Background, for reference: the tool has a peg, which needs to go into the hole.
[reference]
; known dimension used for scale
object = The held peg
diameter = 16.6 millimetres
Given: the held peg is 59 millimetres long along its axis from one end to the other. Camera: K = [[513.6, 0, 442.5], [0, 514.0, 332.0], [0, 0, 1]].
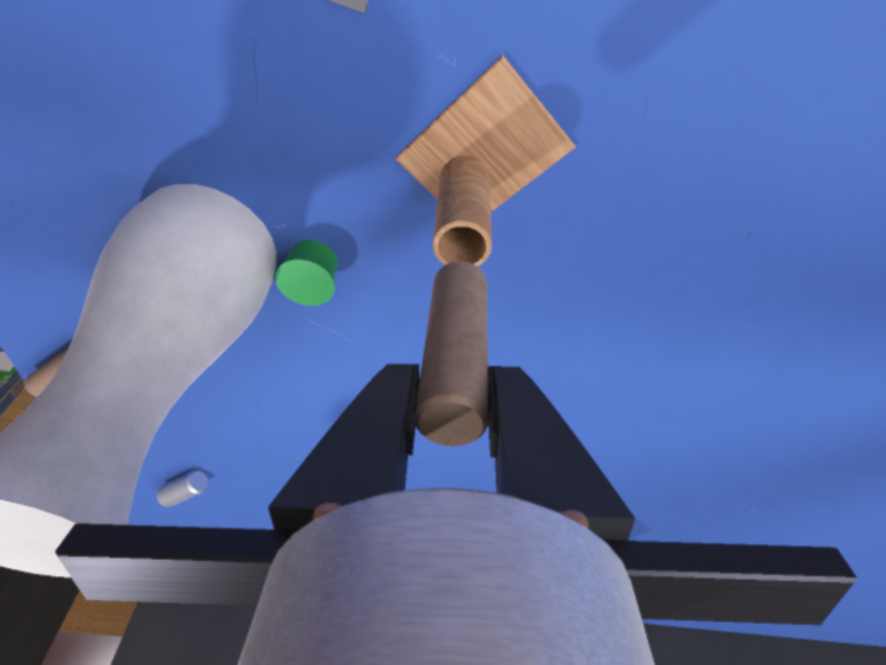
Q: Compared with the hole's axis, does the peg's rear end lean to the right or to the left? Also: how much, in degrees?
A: 1° left
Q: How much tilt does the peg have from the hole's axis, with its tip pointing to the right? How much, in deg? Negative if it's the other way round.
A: 1
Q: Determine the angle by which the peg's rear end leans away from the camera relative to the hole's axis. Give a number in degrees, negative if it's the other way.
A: -7
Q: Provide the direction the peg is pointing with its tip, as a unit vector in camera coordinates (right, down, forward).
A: [0.06, -0.61, 0.79]
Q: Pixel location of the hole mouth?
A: [462, 246]
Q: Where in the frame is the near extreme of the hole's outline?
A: [462, 226]
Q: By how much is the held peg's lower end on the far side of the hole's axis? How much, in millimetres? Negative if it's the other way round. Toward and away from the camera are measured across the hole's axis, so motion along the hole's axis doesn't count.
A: -6.3
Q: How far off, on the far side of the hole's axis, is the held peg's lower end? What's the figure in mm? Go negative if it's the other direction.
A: -6.3
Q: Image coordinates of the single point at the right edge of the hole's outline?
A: [486, 247]
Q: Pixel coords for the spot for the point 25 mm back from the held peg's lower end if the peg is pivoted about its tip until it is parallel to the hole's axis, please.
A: [458, 339]
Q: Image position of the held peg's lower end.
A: [460, 282]
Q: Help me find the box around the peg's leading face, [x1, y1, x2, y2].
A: [437, 262, 483, 301]
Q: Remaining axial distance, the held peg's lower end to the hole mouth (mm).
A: 28.0 mm
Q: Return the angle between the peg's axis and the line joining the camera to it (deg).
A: 32
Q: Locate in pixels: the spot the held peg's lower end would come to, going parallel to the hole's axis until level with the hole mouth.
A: [462, 232]
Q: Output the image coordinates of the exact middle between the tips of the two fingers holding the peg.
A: [453, 377]
